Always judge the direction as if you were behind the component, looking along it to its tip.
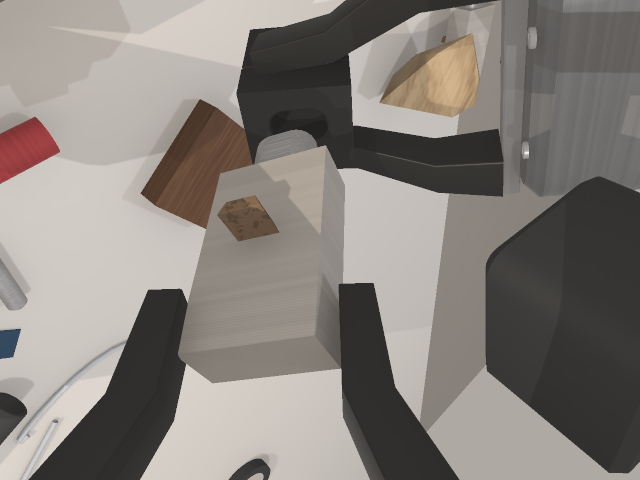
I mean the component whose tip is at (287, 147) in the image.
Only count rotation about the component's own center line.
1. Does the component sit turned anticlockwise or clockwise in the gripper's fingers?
anticlockwise
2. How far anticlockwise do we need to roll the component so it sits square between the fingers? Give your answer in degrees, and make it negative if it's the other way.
-18
